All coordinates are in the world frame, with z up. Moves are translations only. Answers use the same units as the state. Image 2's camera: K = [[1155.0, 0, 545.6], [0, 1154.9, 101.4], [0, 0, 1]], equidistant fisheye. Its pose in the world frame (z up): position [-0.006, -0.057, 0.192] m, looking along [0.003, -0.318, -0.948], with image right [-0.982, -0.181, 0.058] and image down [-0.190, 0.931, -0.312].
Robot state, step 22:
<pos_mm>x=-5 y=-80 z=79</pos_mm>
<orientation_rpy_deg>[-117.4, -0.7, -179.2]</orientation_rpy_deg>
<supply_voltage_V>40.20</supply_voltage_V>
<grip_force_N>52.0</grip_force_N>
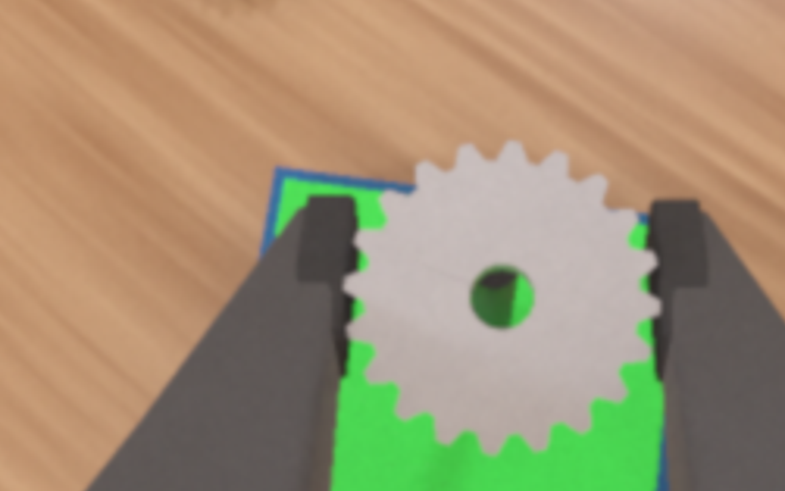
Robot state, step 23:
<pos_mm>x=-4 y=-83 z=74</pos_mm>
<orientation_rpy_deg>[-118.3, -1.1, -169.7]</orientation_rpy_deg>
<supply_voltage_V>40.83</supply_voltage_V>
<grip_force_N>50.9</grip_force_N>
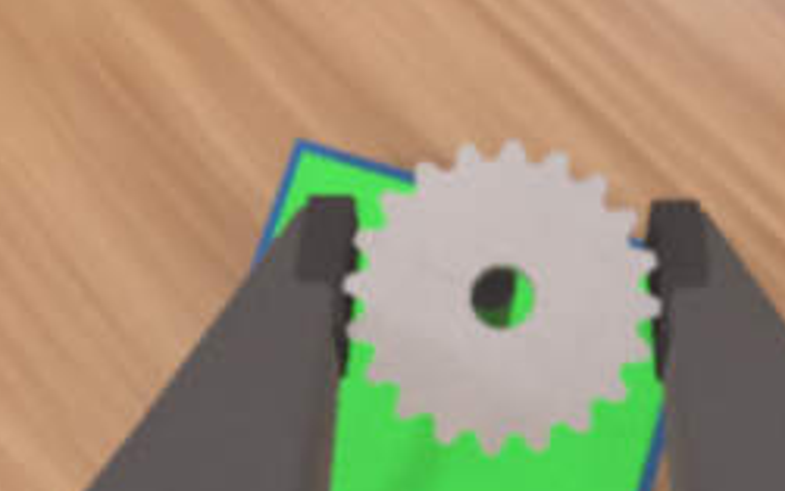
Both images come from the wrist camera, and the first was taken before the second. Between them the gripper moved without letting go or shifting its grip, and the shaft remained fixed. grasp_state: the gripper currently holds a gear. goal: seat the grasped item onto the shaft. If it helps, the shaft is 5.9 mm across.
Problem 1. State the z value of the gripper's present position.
74 mm

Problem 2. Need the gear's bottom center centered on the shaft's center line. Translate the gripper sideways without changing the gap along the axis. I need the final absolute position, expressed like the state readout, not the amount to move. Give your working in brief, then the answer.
Now at x=-4 y=-83 z=74
Move by x=2 y=-2 z=0
x: -4 + 2 = -2
y: -83 - 2 = -85
z: 74 + 0 = 74
So: x=-2 y=-85 z=74
